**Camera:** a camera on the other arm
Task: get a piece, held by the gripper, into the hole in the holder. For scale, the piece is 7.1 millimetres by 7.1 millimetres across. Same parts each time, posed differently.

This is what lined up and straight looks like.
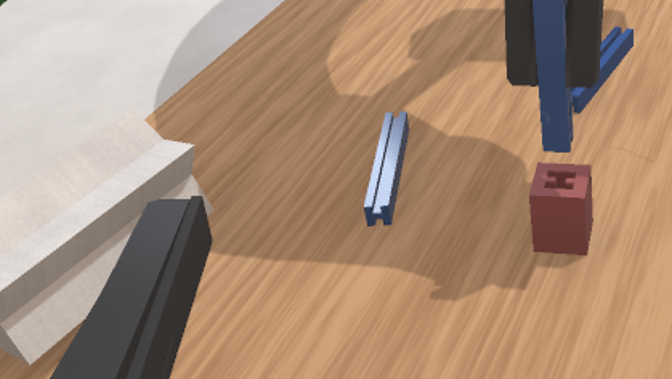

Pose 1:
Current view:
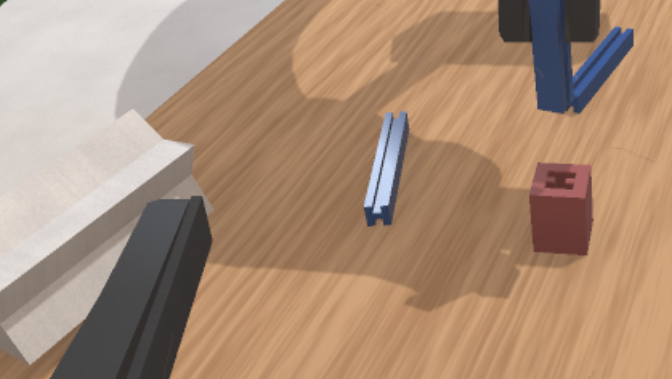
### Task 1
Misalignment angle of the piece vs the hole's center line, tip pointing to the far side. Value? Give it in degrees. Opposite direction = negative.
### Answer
0
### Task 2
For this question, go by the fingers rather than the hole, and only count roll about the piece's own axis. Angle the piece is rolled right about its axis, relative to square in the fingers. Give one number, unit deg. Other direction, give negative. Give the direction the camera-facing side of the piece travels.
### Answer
-15
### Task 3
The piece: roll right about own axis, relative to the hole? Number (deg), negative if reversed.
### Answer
-15
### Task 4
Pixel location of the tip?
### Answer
(556, 105)
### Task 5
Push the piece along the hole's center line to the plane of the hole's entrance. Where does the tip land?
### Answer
(560, 179)
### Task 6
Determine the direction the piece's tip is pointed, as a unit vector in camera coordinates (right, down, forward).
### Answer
[0.11, 0.86, 0.49]
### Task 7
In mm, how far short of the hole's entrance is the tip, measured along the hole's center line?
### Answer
23.3 mm

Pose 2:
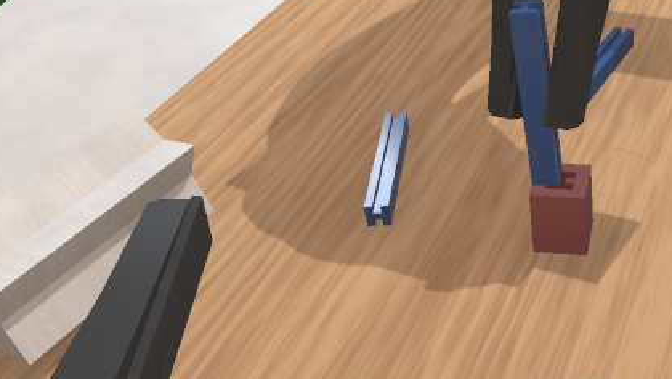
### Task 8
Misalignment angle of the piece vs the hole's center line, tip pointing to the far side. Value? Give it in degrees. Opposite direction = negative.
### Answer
0
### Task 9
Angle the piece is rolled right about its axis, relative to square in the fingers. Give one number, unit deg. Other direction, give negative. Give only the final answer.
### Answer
13
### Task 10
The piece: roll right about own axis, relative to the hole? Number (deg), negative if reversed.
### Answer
-2
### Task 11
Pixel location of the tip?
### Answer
(547, 178)
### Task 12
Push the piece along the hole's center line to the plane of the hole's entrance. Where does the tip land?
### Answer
(547, 179)
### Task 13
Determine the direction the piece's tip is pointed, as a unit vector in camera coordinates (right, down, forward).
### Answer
[0.14, 0.86, 0.49]
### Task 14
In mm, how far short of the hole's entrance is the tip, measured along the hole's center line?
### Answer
0.3 mm

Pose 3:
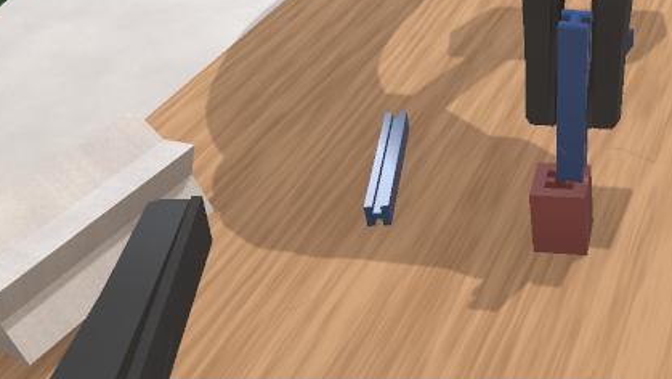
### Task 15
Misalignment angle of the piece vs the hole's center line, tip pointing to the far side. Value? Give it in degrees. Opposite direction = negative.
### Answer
10
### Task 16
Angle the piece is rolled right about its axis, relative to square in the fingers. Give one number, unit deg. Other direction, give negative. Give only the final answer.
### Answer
0
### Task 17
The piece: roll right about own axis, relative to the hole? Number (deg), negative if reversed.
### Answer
-2
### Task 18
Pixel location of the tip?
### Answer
(571, 173)
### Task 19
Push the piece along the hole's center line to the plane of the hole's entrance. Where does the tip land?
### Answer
(571, 175)
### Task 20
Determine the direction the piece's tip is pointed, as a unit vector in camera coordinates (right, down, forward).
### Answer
[0.05, 0.77, 0.64]
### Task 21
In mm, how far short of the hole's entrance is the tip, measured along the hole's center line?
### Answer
0.9 mm

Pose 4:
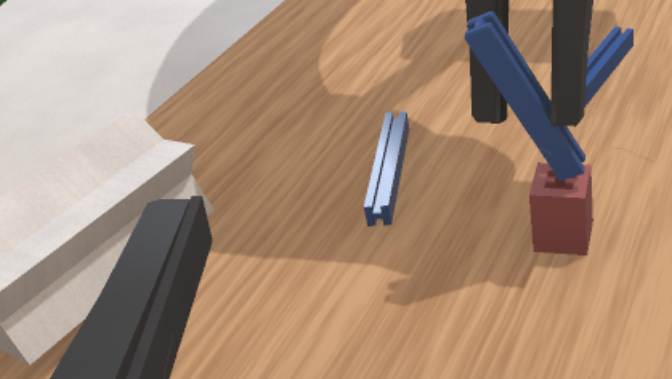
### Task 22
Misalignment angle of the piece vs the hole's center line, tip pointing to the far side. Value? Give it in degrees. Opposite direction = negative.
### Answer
5
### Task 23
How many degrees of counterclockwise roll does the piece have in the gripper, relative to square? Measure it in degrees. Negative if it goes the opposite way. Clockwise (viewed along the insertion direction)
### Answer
4
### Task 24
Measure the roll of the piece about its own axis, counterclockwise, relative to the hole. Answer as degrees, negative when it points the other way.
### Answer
2
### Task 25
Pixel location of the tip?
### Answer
(573, 169)
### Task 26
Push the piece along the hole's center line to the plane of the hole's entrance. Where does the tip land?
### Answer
(574, 179)
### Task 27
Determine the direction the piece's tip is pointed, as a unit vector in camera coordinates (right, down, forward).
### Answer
[0.49, 0.73, 0.48]
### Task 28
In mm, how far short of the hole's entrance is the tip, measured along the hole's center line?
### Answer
3.4 mm

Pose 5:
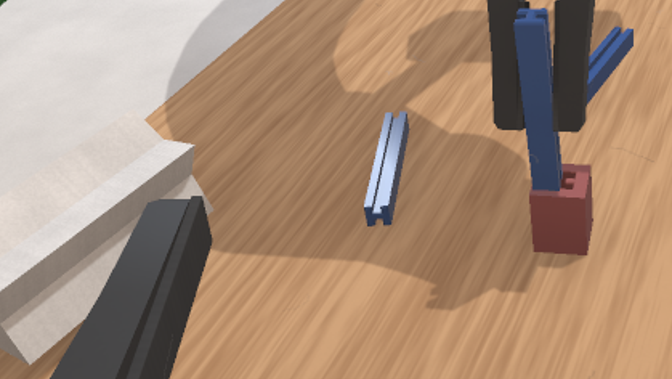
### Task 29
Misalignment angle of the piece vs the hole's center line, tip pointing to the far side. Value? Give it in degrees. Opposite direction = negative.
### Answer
4
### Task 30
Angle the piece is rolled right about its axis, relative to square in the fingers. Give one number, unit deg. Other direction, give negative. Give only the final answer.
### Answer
0
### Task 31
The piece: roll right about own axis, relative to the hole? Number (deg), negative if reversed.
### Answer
1
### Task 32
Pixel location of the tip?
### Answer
(548, 183)
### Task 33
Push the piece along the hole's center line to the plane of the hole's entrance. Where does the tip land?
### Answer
(548, 186)
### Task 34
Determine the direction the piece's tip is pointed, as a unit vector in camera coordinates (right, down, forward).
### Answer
[0.12, 0.83, 0.55]
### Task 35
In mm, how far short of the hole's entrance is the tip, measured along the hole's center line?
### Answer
1.0 mm

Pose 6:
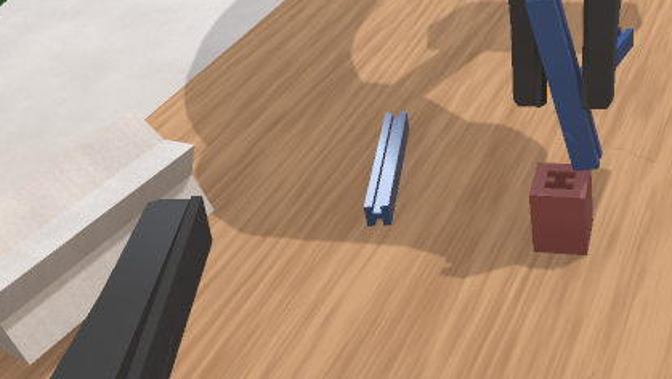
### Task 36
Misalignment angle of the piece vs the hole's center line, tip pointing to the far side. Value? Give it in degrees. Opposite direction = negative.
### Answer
-2
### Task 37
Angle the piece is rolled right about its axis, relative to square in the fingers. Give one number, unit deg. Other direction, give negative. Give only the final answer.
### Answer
-2
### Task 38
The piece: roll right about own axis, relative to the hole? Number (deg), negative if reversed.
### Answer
-2
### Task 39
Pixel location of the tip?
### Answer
(588, 163)
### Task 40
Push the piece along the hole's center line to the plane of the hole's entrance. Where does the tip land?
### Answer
(588, 169)
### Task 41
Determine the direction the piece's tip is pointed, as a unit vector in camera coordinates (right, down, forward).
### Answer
[0.28, 0.85, 0.44]
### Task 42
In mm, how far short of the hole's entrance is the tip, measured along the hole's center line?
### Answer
2.1 mm
